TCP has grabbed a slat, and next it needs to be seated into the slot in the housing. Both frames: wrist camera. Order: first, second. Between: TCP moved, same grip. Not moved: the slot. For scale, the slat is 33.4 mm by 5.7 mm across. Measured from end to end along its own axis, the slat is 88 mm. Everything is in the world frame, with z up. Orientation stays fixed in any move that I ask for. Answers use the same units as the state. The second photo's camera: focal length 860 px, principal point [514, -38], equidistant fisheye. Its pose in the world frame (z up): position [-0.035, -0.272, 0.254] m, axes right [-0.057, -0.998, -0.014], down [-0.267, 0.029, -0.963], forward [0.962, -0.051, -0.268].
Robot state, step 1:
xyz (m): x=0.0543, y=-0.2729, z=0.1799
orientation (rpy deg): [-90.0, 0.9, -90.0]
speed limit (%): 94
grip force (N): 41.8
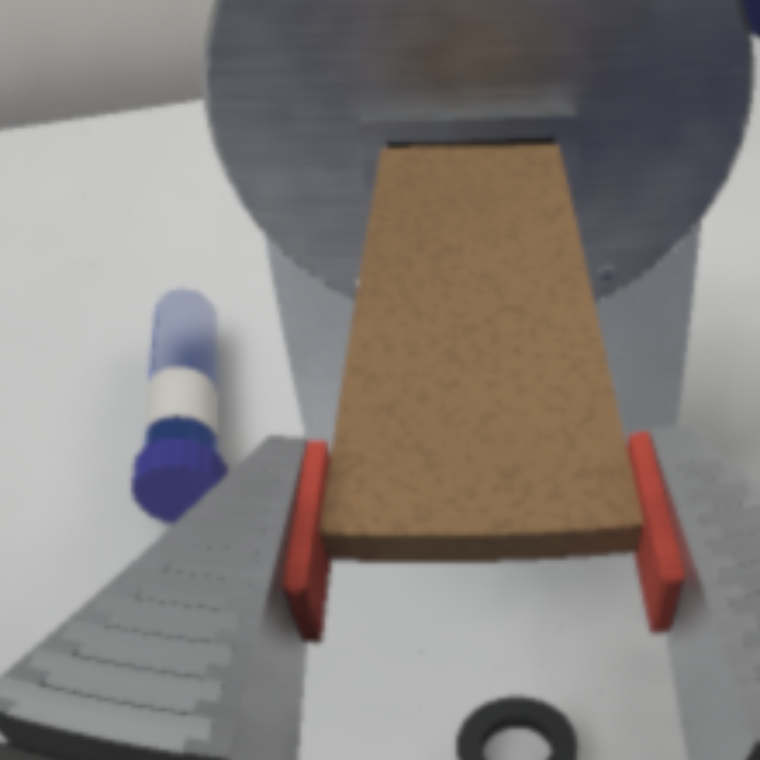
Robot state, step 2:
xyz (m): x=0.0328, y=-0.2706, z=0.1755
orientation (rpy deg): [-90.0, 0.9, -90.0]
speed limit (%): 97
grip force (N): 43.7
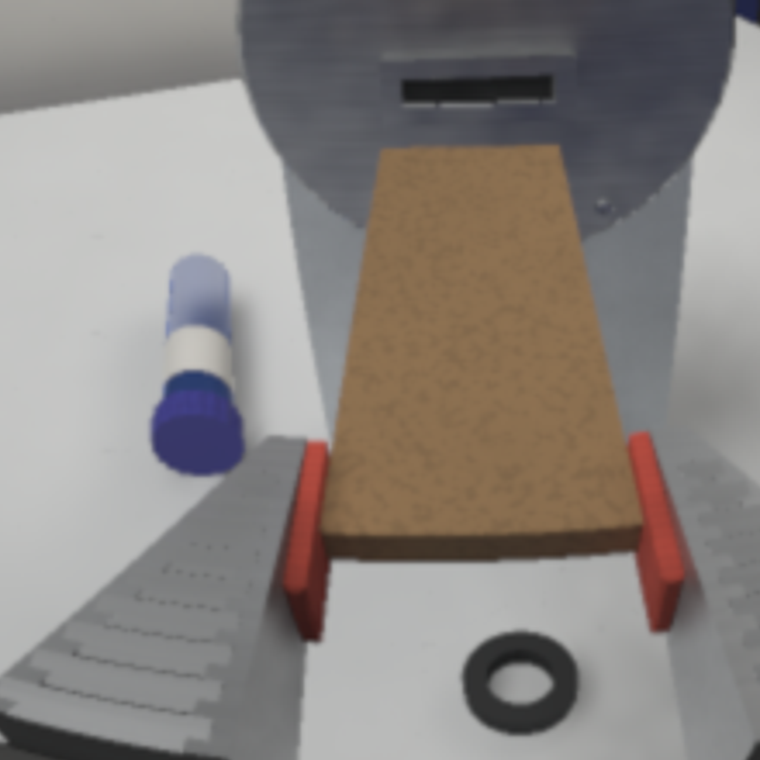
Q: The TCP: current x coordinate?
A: 0.0328 m
